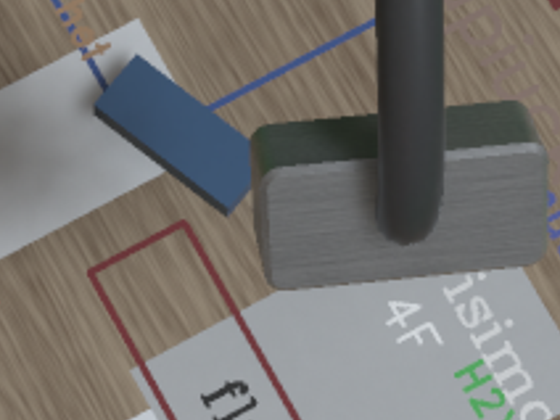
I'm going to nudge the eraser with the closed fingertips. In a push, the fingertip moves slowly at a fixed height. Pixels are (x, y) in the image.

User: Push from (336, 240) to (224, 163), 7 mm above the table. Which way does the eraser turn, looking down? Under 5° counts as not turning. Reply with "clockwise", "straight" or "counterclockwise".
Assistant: straight
